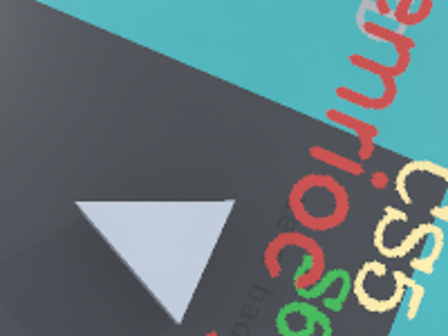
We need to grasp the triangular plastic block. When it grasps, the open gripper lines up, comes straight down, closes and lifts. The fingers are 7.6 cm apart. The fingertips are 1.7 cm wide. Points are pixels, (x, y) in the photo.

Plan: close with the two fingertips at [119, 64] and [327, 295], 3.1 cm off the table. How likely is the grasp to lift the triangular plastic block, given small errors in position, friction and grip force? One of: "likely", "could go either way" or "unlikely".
unlikely
